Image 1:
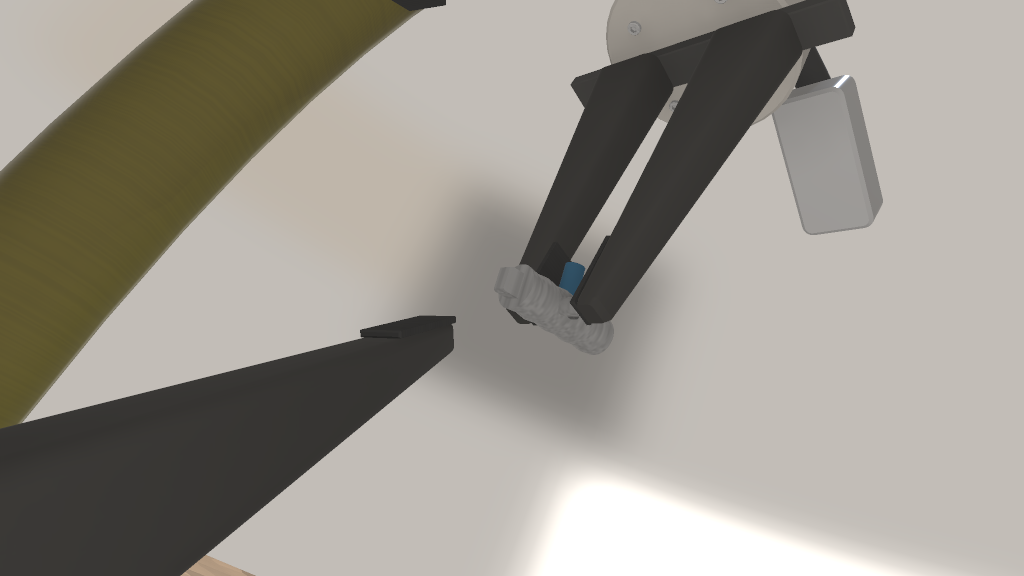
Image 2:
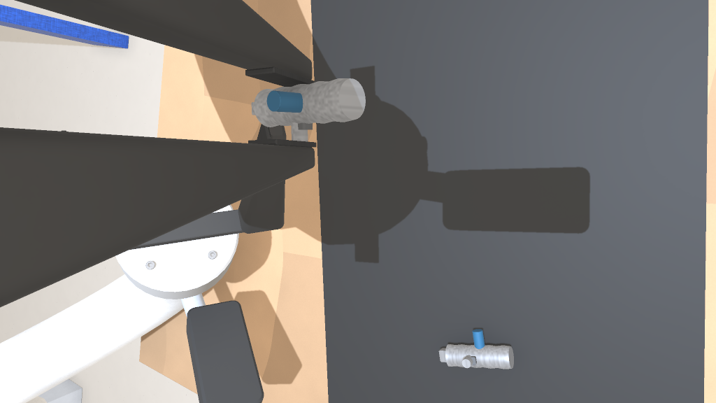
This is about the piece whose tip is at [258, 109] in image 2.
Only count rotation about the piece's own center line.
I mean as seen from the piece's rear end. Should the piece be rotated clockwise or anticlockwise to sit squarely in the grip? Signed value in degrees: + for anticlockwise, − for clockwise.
-2
